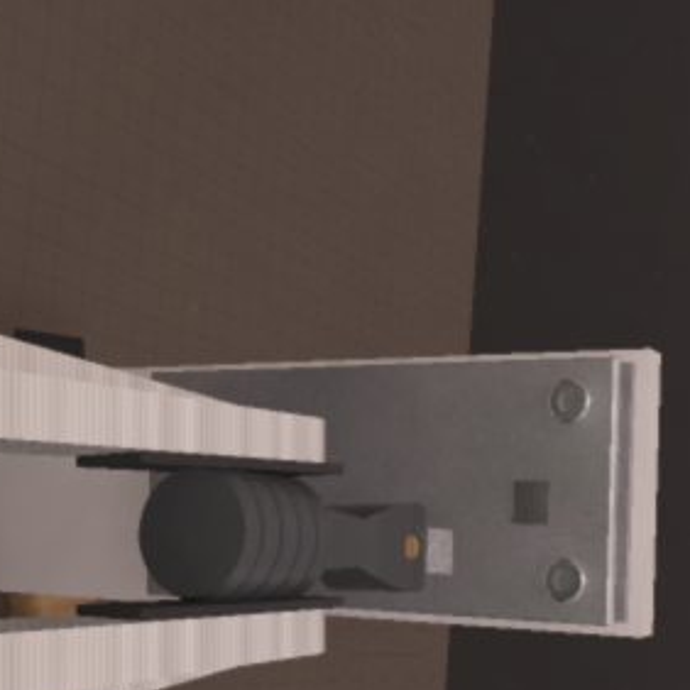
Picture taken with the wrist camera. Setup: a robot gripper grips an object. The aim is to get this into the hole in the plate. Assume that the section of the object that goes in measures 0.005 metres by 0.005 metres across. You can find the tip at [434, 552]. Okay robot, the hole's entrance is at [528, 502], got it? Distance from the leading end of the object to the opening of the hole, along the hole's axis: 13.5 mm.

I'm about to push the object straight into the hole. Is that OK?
Not yet. Tilt the object's rear end 4° toward the bottom of the picture, pivoting on its tip. Shift the object 6.0 mm toward the top of the picture and 6.0 mm nearer to the camera. Then guide it straight in.
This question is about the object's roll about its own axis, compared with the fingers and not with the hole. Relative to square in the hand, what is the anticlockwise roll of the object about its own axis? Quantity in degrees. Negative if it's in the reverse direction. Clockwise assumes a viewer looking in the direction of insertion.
0
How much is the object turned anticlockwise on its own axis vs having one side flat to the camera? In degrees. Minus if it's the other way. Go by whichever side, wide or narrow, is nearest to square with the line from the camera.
4
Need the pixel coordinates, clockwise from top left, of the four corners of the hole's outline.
[508, 480], [549, 480], [547, 525], [507, 523]
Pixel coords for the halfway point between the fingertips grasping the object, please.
[309, 535]
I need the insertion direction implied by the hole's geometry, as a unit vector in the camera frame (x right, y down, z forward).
[0.41, -0.01, 0.91]
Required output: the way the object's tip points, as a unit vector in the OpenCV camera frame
[0.44, 0.05, 0.90]
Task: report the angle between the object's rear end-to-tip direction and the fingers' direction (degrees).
13°
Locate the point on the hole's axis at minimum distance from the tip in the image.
[480, 500]
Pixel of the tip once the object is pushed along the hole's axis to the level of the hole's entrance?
[484, 549]
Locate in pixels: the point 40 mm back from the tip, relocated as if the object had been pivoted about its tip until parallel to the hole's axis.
[210, 562]
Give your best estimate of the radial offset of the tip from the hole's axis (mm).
8.5 mm
